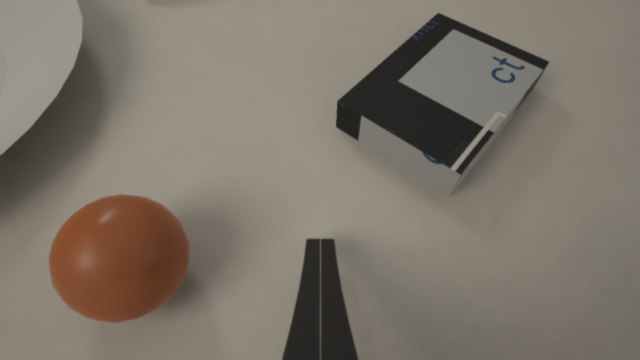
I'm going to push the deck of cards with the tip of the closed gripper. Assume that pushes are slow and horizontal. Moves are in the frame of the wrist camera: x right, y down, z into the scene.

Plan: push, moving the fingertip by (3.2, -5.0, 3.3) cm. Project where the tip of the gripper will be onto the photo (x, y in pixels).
(391, 119)

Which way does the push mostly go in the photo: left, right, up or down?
up

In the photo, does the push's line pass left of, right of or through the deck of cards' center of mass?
Left of it

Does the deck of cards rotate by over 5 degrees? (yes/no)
yes
